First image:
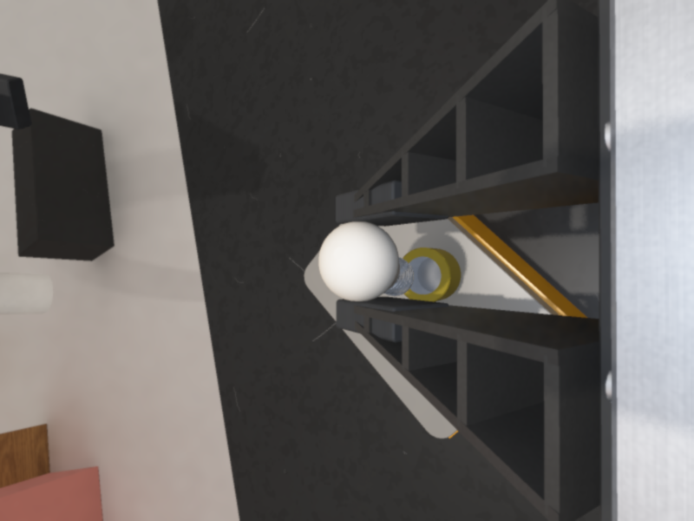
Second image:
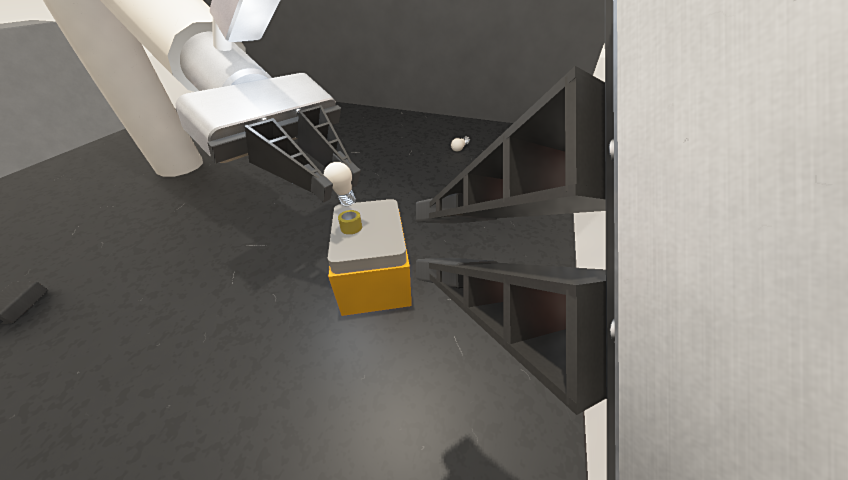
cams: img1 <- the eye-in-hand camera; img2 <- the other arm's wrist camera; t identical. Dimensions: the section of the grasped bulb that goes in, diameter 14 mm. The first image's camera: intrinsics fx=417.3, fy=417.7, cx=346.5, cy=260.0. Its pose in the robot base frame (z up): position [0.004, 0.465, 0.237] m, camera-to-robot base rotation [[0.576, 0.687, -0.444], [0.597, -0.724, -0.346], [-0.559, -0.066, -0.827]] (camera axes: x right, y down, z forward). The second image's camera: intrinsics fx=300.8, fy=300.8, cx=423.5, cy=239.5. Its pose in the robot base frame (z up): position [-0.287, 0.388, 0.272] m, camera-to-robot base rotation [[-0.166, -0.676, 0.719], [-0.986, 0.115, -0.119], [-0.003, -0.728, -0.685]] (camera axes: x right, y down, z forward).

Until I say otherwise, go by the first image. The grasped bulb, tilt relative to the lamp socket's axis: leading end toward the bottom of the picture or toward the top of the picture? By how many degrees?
down, 11.1 degrees
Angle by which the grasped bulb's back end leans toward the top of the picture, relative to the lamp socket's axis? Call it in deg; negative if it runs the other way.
11.1
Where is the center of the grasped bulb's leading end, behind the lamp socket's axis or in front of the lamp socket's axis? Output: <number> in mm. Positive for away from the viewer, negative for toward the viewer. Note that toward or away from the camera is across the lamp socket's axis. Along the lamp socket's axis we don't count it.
3.7
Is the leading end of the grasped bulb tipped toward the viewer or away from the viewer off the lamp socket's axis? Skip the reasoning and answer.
away
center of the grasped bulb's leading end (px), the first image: [396, 277]
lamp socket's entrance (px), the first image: [422, 275]
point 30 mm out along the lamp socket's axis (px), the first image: [390, 278]
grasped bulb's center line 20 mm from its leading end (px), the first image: [372, 267]
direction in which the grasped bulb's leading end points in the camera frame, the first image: [0.48, 0.20, 0.85]
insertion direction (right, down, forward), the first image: [0.50, 0.00, 0.86]
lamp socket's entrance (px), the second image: [349, 215]
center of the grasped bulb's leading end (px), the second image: [348, 202]
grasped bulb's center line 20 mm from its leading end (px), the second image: [341, 184]
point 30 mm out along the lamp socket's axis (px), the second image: [343, 188]
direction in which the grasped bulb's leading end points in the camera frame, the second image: [0.14, 0.68, 0.72]
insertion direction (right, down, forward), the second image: [0.02, 0.79, 0.61]
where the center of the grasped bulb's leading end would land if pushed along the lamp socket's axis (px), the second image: [351, 216]
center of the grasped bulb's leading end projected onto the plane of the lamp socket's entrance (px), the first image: [413, 275]
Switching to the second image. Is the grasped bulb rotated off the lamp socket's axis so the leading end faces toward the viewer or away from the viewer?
away
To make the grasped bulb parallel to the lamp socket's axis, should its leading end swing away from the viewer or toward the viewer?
toward
